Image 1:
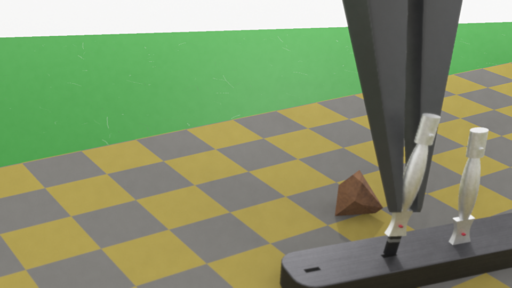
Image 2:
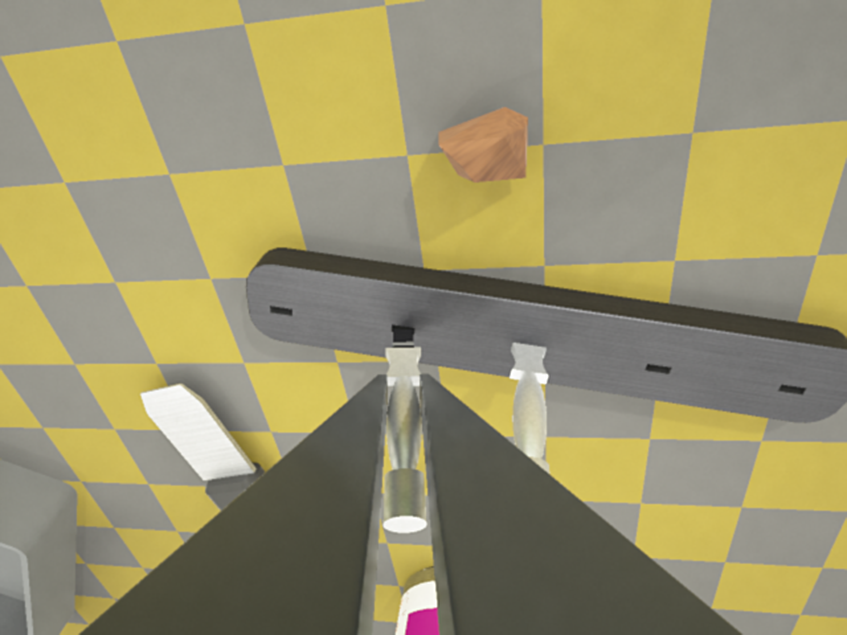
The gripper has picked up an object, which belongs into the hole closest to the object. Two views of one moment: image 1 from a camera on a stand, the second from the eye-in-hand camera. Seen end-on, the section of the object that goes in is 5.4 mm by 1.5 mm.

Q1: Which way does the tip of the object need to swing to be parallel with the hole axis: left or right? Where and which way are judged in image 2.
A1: Right
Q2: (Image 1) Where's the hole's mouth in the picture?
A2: (389, 255)
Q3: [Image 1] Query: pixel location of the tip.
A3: (389, 253)
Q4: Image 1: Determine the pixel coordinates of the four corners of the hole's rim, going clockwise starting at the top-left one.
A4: (380, 255), (394, 252), (397, 255), (383, 257)
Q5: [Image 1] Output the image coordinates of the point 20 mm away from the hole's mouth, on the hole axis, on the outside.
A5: (395, 209)
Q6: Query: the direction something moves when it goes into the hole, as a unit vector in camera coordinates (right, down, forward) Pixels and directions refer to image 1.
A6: [-0.05, 0.92, 0.40]
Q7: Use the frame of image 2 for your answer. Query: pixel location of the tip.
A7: (403, 331)
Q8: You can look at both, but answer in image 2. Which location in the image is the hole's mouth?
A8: (403, 329)
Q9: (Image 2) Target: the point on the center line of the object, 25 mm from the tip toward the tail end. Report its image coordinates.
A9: (403, 398)
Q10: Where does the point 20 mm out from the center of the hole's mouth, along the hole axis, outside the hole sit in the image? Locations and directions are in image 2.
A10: (388, 379)
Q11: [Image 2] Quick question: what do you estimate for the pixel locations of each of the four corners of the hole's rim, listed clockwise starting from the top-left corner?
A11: (391, 324), (414, 328), (414, 334), (391, 331)
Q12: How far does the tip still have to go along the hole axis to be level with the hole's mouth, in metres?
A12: 0.0006 m
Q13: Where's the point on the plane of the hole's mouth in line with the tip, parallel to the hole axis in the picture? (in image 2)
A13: (403, 330)
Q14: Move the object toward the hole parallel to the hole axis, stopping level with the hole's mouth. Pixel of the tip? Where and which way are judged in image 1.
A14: (389, 255)
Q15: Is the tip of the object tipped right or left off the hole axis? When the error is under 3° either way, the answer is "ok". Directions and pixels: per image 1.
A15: Left
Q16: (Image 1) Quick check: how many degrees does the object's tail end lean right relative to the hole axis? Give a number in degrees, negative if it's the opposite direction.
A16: +8
